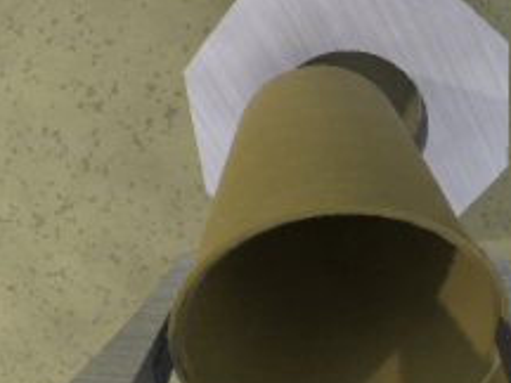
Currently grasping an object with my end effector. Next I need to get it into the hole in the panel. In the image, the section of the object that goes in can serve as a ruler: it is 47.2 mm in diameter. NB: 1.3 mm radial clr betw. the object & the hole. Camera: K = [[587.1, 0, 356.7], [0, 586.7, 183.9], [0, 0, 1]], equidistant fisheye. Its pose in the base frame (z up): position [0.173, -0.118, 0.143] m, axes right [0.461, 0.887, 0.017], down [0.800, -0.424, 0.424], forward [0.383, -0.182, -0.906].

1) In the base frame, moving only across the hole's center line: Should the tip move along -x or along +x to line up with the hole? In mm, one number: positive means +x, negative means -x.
+4.4
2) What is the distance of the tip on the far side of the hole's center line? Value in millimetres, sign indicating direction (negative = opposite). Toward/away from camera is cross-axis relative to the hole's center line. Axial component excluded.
-0.1
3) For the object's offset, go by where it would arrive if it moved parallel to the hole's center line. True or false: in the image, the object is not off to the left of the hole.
False
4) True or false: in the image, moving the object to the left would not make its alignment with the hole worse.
False
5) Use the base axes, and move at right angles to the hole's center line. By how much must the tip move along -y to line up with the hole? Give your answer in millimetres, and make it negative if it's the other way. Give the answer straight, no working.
-7.0
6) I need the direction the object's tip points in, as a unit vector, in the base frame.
[-0.11, -0.04, -0.99]
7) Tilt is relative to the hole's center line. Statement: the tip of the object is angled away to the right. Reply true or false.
false
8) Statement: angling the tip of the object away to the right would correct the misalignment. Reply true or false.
true
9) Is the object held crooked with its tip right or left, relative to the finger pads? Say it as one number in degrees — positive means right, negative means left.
-4.9
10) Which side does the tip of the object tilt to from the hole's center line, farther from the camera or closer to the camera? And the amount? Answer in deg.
4.1° closer
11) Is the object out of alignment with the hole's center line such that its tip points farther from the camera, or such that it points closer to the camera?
closer
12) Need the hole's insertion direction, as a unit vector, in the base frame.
[0.00, 0.00, -1.00]
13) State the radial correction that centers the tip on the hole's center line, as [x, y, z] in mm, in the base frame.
[4.4, 7.0, 0.0]
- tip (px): (318, 144)
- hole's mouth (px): (348, 129)
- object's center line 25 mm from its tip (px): (323, 188)
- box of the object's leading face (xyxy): [236, 66, 400, 214]
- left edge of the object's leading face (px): (235, 143)
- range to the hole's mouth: 18.0 cm
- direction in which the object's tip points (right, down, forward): [-0.10, -0.49, 0.87]
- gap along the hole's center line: 14.4 mm
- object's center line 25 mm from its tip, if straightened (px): (314, 181)
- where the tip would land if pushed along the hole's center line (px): (320, 127)
